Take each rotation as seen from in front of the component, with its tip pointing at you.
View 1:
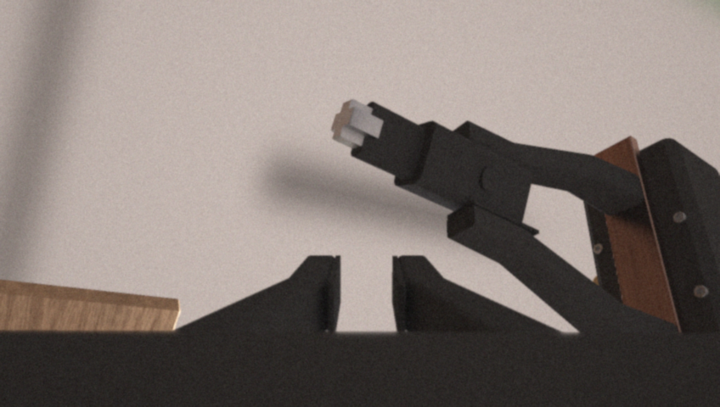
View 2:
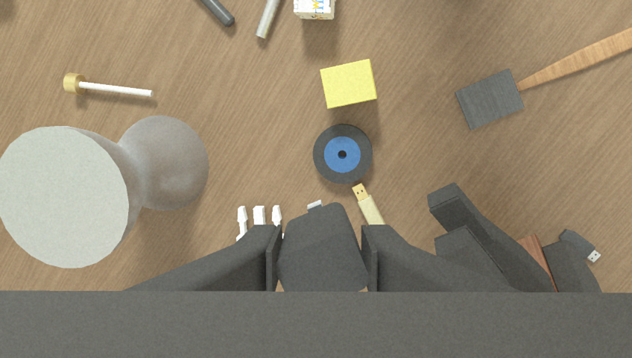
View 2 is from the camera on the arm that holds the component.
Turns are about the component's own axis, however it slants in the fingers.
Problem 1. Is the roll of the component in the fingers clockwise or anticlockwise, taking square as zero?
clockwise
